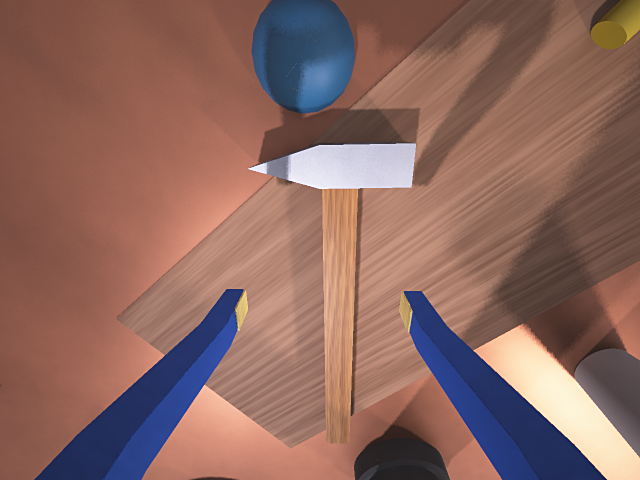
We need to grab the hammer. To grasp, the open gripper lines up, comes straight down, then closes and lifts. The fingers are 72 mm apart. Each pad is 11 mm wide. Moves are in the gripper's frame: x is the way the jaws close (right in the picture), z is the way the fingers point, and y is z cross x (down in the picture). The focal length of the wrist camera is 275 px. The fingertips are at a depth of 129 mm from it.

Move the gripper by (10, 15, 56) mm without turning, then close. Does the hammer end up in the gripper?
Yes

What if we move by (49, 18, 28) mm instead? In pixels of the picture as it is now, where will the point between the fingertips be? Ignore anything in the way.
(407, 299)
